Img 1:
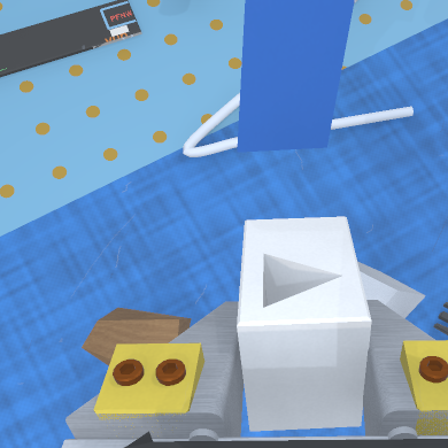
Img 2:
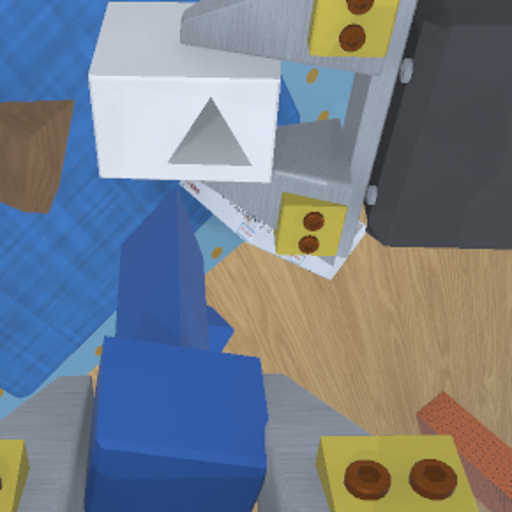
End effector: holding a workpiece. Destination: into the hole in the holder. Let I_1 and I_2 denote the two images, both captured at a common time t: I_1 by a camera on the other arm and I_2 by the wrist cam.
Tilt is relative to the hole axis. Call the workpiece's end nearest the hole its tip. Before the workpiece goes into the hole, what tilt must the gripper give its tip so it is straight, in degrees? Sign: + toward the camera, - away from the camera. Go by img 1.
+6°

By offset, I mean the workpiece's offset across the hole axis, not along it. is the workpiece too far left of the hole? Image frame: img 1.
yes

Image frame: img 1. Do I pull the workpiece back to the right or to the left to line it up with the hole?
right

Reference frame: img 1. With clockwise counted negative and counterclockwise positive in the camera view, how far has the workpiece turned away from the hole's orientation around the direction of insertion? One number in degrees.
-12°

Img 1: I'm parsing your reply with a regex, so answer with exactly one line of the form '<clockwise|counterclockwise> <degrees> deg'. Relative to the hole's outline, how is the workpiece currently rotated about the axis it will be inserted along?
clockwise 12 deg

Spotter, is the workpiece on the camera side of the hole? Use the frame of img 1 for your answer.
No

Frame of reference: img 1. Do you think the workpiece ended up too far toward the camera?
No

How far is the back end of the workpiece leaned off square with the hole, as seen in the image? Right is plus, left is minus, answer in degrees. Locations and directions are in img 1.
8°

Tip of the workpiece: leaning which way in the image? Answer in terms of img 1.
Left

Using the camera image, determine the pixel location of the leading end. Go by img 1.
[274, 136]

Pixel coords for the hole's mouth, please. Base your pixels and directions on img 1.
[289, 277]

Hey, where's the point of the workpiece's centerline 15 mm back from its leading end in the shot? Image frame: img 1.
[282, 60]

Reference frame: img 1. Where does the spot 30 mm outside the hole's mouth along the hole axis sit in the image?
[285, 152]

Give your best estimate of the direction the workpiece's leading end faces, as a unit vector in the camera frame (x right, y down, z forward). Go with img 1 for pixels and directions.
[-0.13, 0.71, 0.70]

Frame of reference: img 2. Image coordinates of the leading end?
[167, 230]

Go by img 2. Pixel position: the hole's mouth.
[209, 143]

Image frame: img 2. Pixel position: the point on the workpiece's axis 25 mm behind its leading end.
[167, 297]

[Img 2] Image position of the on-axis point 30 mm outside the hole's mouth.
[202, 223]

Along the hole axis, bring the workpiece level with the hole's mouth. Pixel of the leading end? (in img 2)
[177, 149]

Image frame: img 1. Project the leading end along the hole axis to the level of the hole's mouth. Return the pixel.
[280, 259]

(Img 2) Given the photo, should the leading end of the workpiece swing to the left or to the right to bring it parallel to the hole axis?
Right

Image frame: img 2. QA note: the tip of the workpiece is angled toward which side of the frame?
Left
